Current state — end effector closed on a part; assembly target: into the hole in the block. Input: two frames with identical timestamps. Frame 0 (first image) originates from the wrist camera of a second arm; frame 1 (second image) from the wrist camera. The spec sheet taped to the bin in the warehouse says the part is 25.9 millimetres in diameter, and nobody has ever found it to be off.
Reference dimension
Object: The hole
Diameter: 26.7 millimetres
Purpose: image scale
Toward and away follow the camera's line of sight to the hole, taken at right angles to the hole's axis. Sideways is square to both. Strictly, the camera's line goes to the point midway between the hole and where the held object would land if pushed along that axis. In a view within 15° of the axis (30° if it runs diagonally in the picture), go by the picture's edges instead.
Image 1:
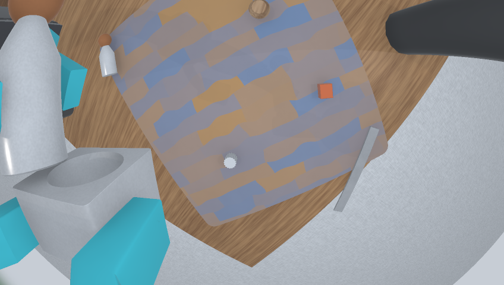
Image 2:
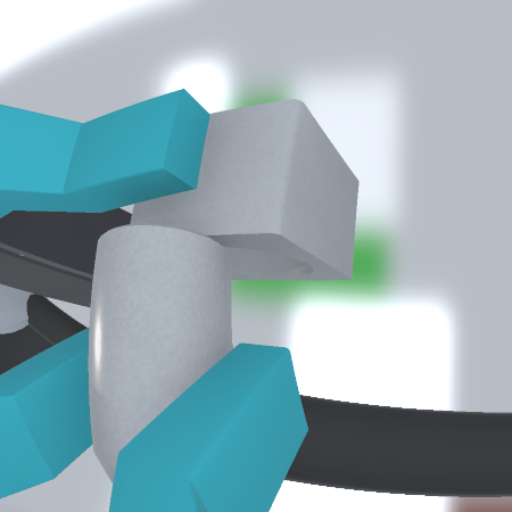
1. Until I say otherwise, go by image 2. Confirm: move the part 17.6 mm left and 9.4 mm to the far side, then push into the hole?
Not yet. That move goes the wrong way. Swing the part's rear end 4° left and 8° to the far side, pivoting on its leading end. Shift the part 17.6 mm right and 9.4 mm to the far side. Then slide it straight in.
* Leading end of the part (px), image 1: (34, 166)
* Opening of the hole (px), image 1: (84, 166)
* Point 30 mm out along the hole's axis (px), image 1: (69, 66)
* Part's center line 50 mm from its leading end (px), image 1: (32, 16)
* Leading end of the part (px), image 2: (164, 253)
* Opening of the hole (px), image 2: (251, 264)
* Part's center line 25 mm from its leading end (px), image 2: (162, 399)
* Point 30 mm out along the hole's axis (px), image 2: (245, 412)
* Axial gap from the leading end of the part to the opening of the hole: 2.3 mm
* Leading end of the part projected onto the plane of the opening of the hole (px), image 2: (166, 240)
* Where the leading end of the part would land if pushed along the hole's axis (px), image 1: (36, 172)
